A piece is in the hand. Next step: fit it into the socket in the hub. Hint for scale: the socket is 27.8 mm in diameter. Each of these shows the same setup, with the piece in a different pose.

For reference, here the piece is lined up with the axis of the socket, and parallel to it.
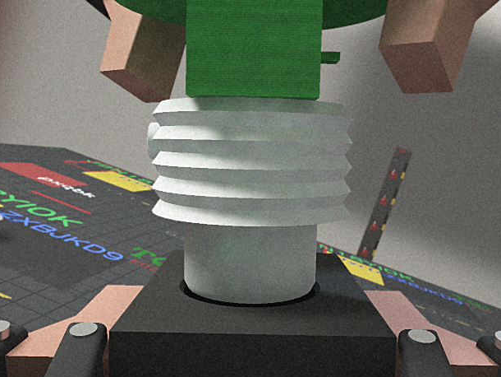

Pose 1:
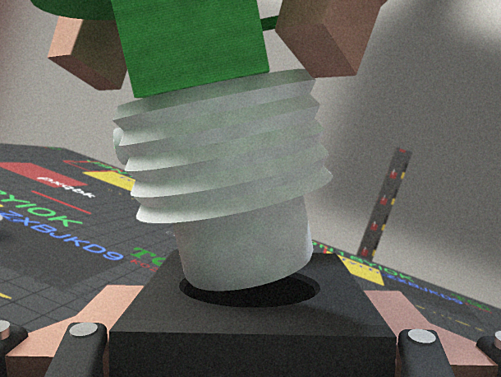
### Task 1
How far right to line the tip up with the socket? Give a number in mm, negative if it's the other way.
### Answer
0.0
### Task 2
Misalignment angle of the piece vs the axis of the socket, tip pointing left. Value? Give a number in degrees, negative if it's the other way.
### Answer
-13
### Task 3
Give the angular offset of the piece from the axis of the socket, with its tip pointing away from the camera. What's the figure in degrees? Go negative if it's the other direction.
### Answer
+4
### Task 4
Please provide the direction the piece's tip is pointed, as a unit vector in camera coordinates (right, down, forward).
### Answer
[0.19, 0.96, 0.18]
